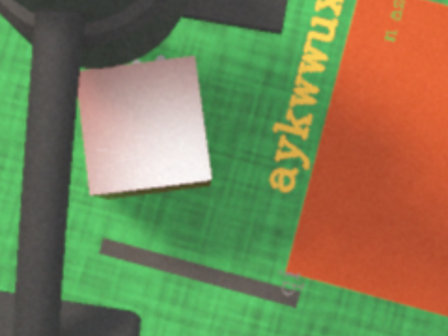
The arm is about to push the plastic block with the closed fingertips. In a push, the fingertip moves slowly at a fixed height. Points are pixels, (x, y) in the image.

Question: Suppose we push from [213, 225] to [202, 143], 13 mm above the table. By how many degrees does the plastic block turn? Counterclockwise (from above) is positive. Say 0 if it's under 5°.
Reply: 37
